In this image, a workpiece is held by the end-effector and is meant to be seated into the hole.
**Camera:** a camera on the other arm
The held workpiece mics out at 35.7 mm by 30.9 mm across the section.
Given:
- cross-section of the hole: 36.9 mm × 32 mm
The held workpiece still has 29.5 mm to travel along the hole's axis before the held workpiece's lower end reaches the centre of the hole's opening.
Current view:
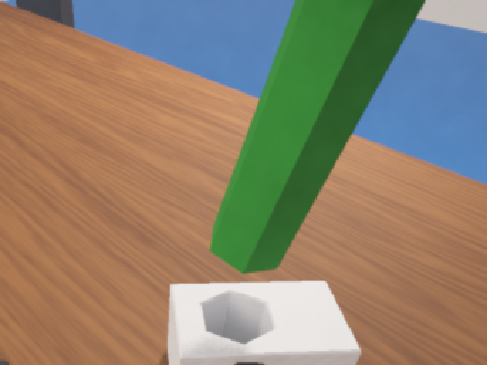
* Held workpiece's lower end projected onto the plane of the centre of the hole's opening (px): [235, 297]

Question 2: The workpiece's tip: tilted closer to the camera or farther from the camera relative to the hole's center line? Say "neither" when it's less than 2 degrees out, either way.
Farther
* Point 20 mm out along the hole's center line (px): [243, 282]
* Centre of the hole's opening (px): [237, 315]
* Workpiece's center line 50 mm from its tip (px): [290, 144]

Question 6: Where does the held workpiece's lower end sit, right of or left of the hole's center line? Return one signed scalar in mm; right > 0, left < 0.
-2.5

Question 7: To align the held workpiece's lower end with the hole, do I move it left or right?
Right

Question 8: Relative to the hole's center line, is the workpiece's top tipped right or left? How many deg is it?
Right, 11 degrees

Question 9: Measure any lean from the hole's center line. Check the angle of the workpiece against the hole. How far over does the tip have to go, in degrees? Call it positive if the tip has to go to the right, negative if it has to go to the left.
+11°

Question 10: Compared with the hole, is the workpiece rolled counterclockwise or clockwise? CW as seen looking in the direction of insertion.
Clockwise

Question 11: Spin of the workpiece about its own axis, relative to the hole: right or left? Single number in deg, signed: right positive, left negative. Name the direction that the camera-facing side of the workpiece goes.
-12

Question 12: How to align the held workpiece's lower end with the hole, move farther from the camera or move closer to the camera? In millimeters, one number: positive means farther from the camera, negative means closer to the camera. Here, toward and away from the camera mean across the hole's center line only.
-13.1
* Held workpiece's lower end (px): [244, 246]
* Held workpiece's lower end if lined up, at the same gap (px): [246, 264]
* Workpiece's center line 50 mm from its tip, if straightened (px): [265, 133]
